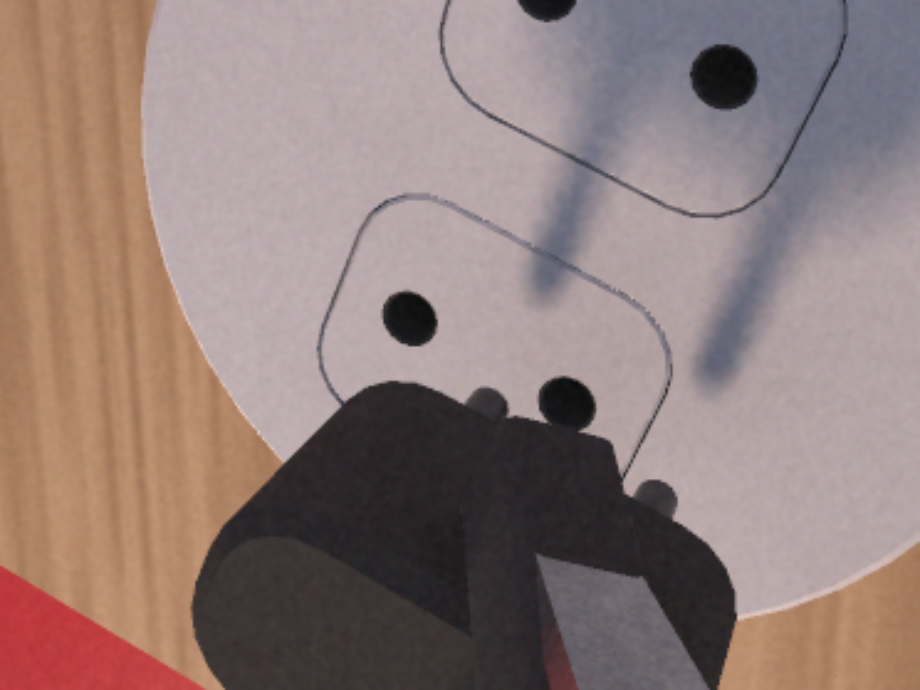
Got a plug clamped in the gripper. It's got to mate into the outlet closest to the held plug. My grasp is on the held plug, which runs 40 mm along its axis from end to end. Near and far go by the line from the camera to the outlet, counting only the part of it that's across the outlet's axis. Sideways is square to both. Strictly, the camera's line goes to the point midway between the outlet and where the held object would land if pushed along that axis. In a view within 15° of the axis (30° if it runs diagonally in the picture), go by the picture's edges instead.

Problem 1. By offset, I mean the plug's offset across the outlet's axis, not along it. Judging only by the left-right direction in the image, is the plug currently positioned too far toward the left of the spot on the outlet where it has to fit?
No
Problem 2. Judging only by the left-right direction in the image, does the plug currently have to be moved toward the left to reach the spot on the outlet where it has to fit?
Yes
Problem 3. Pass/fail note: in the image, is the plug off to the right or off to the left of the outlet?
Off to the right
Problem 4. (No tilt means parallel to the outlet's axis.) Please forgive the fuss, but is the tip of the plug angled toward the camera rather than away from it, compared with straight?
No
